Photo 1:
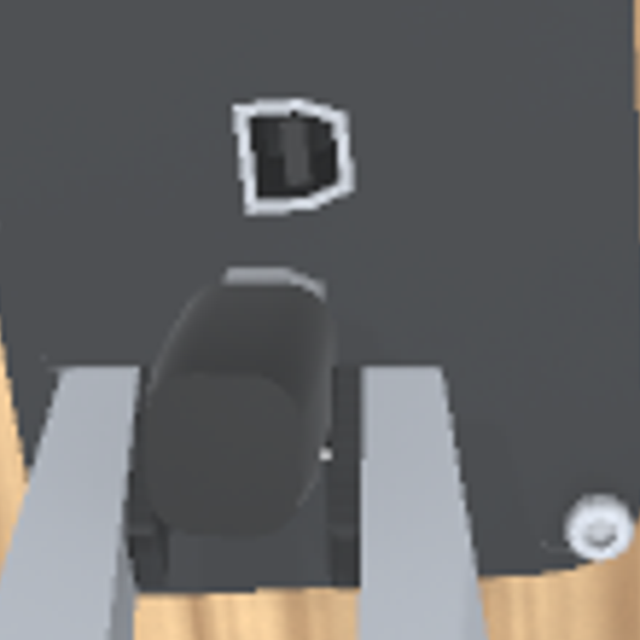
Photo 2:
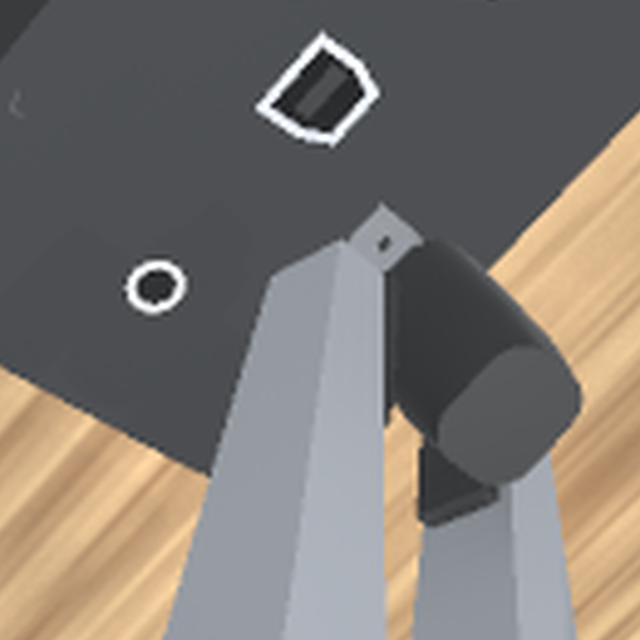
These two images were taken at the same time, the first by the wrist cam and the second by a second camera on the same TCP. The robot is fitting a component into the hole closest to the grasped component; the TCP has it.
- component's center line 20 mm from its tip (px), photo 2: (456, 351)
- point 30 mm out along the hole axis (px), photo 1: (268, 289)
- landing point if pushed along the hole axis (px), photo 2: (308, 114)
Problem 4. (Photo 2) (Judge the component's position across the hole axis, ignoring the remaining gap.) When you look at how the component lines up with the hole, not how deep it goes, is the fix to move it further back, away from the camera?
No
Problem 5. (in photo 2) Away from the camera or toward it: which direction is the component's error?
Away from the camera.
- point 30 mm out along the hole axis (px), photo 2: (395, 237)
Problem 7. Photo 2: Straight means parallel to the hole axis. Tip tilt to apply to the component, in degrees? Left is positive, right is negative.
-6.9°
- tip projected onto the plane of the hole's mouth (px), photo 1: (301, 181)
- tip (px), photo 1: (276, 315)
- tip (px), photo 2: (378, 256)
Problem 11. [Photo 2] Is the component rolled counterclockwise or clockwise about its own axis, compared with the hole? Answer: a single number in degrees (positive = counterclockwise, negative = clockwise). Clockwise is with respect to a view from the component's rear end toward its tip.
-4.9
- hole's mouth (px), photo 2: (322, 95)
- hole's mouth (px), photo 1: (294, 155)
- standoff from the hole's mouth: 29.5 mm
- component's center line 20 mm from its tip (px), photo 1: (245, 397)
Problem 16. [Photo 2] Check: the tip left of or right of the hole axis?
left
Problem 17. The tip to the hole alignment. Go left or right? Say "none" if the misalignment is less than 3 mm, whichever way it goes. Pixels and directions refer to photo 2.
none
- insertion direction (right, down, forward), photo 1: [0.04, -0.50, 0.87]
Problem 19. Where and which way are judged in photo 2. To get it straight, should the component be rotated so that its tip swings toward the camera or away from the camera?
Toward the camera
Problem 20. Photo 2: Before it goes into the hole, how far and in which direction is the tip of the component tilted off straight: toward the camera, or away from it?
4.5° away from the camera
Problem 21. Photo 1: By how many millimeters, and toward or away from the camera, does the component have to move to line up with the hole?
2.4 mm toward the camera.
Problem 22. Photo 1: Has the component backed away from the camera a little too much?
Yes
